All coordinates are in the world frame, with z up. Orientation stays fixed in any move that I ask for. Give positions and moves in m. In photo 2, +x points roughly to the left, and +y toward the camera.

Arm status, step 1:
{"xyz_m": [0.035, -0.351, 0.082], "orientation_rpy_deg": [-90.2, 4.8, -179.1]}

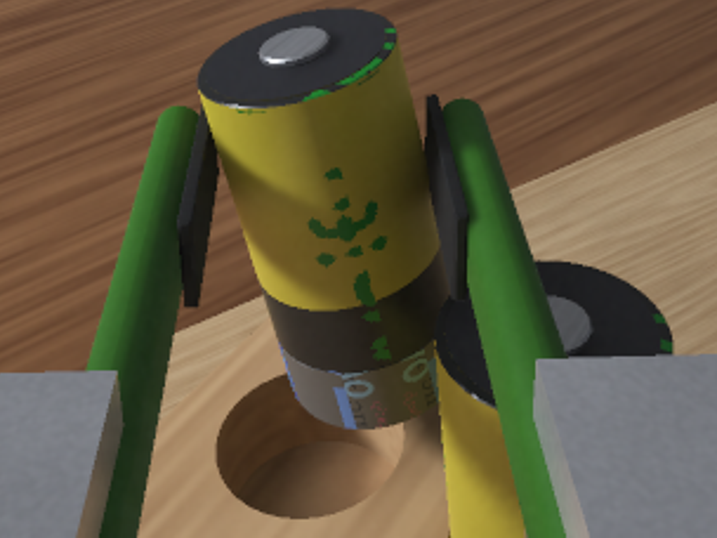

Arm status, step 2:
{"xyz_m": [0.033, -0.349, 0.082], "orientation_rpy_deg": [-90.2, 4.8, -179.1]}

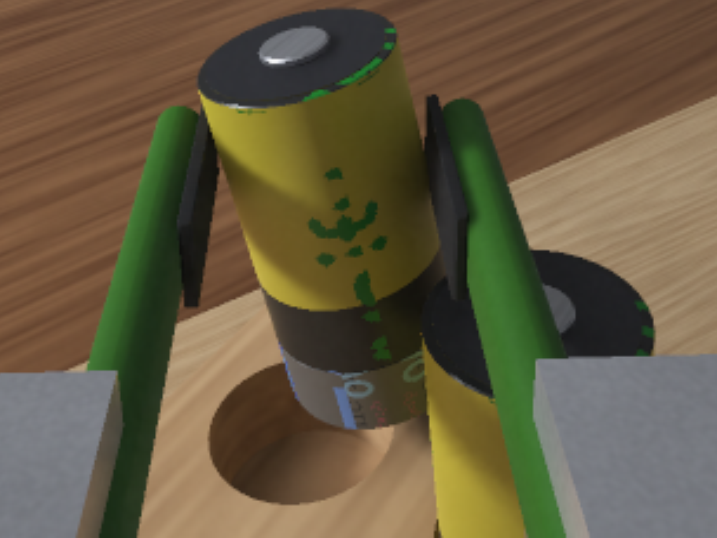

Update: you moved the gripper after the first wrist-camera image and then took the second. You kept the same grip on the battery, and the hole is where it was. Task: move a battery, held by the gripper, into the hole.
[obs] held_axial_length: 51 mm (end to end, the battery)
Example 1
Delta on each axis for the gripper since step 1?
[-0.002, 0.002, 0.000]
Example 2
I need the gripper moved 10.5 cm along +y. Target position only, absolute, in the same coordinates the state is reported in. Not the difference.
[0.033, -0.244, 0.082]
